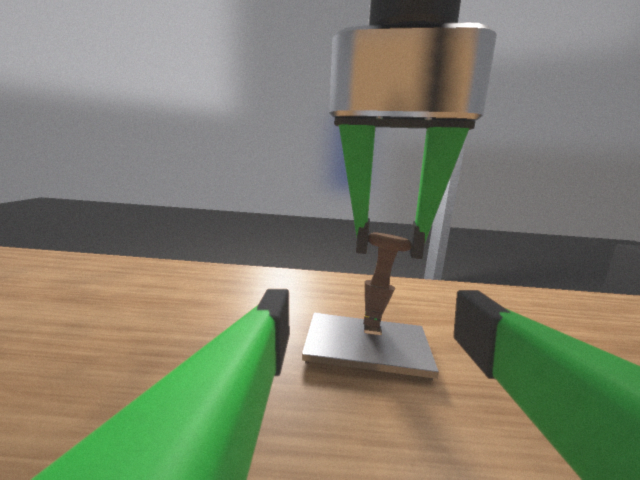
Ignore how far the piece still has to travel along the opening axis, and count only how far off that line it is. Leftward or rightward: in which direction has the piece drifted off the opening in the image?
Leftward

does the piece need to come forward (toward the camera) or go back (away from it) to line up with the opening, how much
forward, 7.4 mm

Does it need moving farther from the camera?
No.

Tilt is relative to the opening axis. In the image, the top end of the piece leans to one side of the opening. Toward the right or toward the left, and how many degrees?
Toward the right, 5°

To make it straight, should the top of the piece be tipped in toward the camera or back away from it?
It should be tipped 4 degrees in toward the camera.
